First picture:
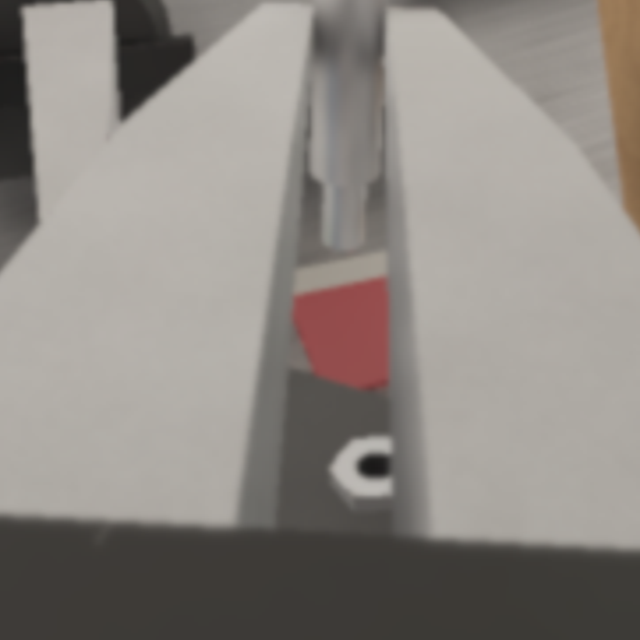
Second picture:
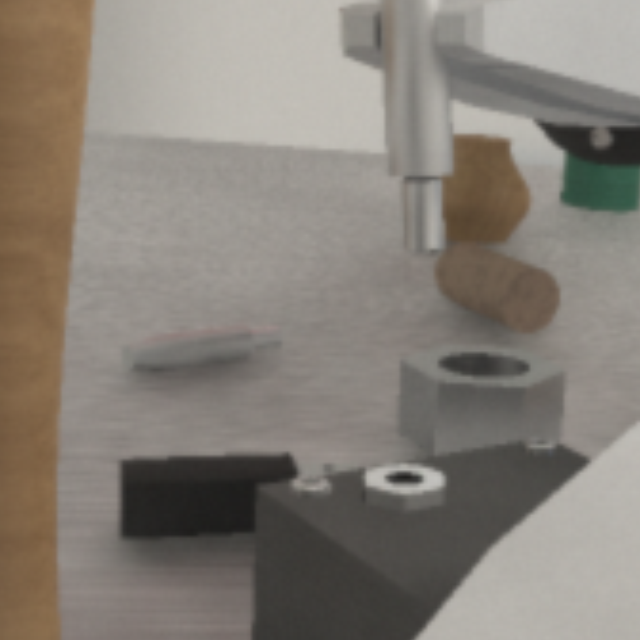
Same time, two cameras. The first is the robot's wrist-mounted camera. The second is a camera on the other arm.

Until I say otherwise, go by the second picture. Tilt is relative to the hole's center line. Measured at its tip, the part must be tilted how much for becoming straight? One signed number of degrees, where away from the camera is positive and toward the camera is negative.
+3°
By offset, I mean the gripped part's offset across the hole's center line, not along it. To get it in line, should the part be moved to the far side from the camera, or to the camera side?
To the far side from the camera, 2.2 mm.
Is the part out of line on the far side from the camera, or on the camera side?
On the camera side, 2.2 mm.
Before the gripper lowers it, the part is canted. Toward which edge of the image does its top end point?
Left
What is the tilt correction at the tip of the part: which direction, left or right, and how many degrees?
Left, 6°
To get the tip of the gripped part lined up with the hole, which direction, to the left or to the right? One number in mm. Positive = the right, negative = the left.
-0.9
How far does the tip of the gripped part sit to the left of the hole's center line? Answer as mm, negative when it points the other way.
-0.9
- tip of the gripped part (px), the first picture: (342, 244)
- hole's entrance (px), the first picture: (376, 466)
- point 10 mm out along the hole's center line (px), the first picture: (370, 404)
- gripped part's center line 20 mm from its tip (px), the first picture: (346, 106)
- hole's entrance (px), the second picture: (404, 478)
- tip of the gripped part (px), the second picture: (424, 253)
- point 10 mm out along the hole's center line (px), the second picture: (408, 412)
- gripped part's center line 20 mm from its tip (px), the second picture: (417, 107)
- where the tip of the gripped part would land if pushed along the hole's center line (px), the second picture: (410, 484)
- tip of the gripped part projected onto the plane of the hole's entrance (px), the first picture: (362, 459)
